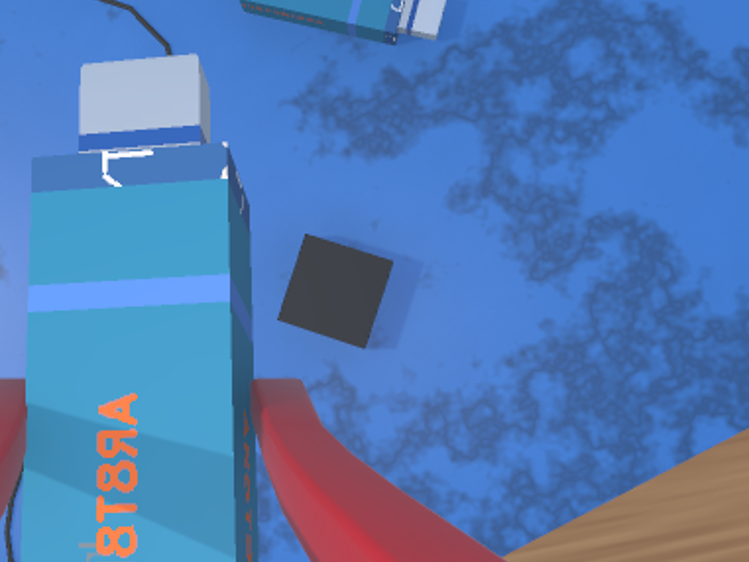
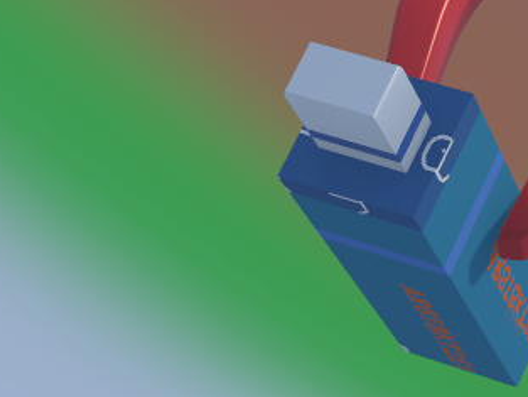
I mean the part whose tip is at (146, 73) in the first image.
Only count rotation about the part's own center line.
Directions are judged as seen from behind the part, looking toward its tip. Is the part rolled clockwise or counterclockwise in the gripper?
counterclockwise
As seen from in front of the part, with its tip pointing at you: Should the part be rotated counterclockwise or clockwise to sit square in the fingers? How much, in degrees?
counterclockwise, 11°
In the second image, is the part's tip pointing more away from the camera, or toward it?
toward
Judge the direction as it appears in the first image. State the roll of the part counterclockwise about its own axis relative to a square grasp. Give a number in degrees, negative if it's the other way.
11
